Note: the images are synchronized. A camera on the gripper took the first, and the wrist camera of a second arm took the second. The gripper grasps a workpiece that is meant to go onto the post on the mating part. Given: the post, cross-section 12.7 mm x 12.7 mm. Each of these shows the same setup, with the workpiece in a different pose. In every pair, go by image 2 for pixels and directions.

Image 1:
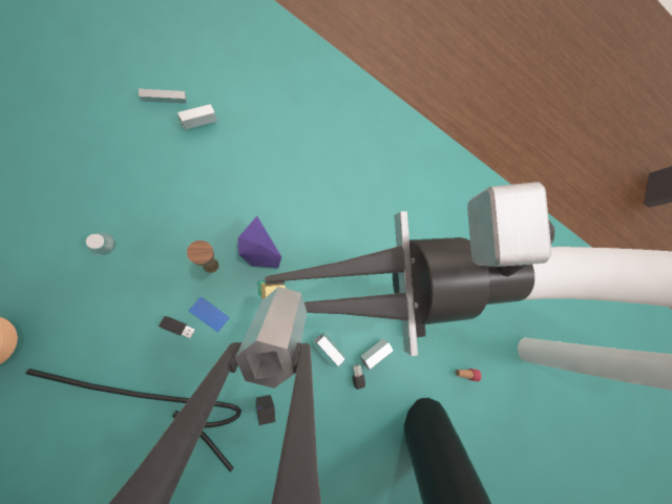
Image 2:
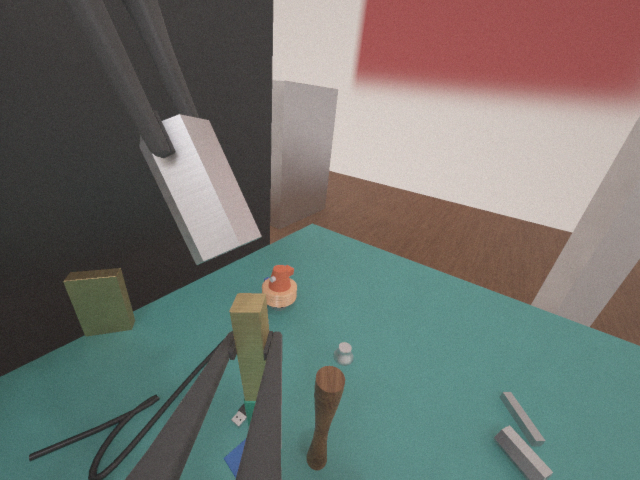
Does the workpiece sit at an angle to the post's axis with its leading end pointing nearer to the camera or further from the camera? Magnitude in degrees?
Nearer, 26°

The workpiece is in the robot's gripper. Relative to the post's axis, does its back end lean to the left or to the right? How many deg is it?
Left, 16°

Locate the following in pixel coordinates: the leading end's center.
[229, 251]

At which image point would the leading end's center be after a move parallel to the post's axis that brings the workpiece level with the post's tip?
[238, 306]

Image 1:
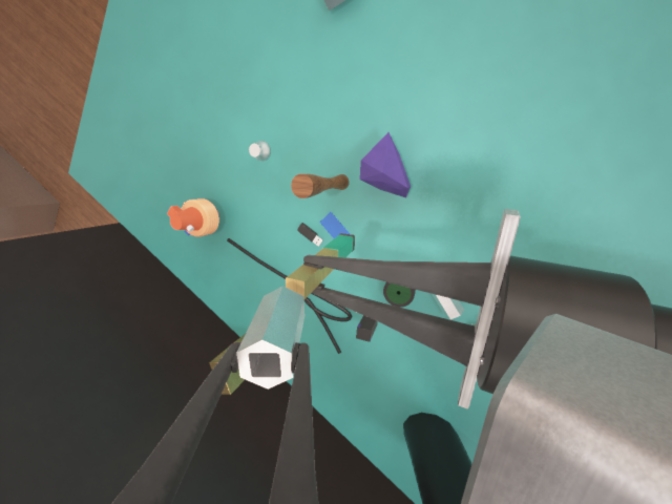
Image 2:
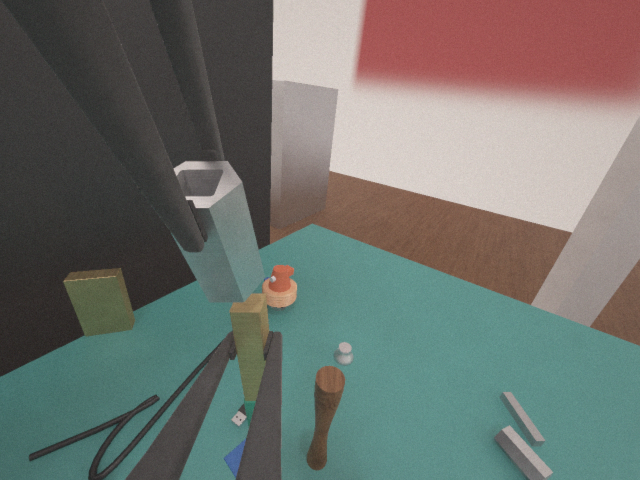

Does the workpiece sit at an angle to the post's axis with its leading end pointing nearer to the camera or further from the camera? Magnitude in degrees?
Further, 20°

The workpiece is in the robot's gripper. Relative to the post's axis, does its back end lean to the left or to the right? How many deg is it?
Left, 7°

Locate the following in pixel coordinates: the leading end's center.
[233, 278]

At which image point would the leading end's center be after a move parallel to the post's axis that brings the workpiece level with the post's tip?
[236, 301]
